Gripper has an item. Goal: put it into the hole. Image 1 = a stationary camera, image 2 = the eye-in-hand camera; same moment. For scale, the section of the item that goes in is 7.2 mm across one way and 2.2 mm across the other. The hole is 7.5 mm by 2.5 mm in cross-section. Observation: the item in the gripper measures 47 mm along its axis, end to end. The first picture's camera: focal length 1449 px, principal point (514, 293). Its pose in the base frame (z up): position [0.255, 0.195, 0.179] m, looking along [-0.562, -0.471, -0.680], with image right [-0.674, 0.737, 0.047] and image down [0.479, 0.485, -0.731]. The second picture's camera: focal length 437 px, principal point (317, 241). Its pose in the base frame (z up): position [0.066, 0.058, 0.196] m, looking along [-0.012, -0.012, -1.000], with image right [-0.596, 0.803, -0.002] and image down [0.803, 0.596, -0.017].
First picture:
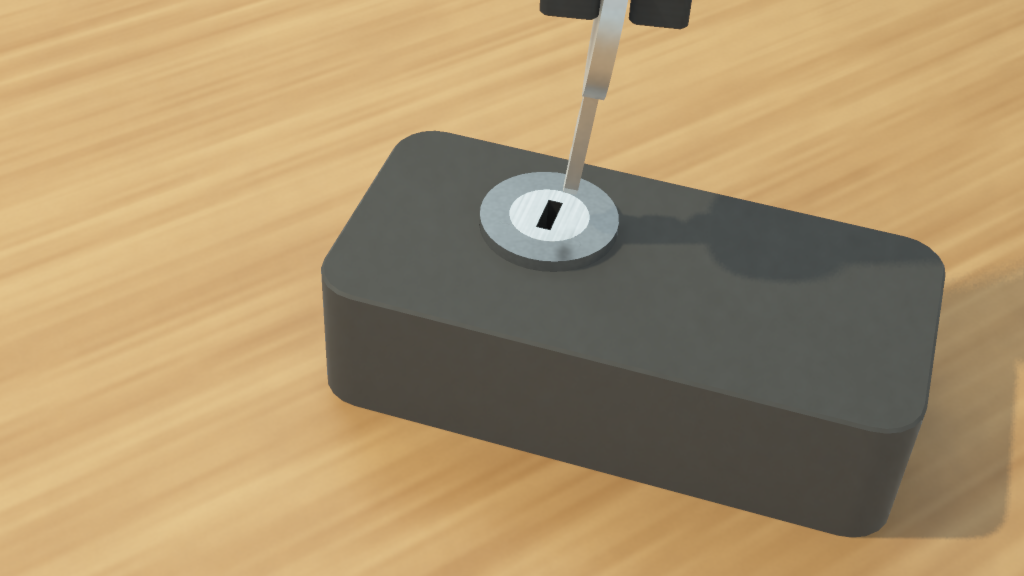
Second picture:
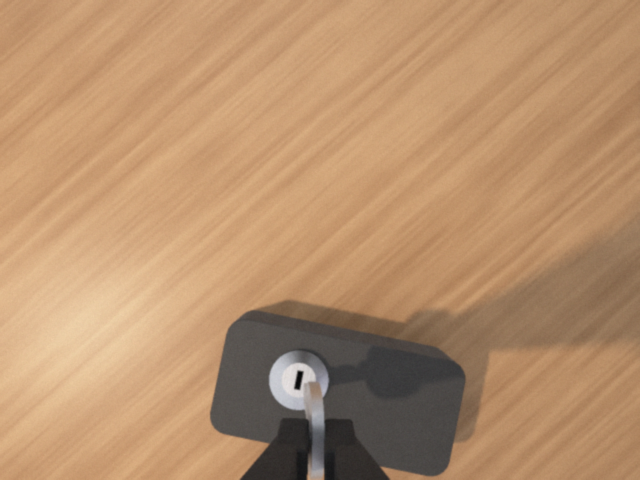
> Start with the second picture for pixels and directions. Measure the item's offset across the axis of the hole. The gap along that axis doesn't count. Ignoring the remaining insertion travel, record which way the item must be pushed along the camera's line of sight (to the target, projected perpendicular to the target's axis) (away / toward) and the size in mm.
Toward, 1 mm
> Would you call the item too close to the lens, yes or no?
No
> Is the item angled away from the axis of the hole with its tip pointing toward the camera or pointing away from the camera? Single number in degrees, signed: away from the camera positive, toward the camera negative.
0
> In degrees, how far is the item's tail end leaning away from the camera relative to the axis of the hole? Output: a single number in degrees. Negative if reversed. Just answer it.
0
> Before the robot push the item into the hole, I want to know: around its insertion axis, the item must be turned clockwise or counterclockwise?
Clockwise
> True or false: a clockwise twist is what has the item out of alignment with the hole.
False
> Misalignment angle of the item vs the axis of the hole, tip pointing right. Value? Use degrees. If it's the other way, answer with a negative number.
-6
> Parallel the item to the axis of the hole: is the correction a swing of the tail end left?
yes
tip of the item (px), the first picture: (570, 189)
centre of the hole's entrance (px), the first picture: (549, 215)
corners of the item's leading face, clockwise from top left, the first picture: (563, 183), (577, 186), (576, 194), (562, 192)
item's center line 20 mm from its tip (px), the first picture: (592, 89)
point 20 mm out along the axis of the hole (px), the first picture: (557, 115)
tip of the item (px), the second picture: (306, 388)
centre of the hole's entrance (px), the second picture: (298, 380)
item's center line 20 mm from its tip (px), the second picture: (310, 408)
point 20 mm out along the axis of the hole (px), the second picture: (296, 397)
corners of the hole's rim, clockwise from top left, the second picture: (297, 369), (304, 371), (300, 390), (293, 389)
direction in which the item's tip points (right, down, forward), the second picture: [-0.09, 0.00, 1.00]
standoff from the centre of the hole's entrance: 7 mm
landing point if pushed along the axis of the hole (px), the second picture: (306, 382)
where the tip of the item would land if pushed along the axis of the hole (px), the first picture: (567, 220)
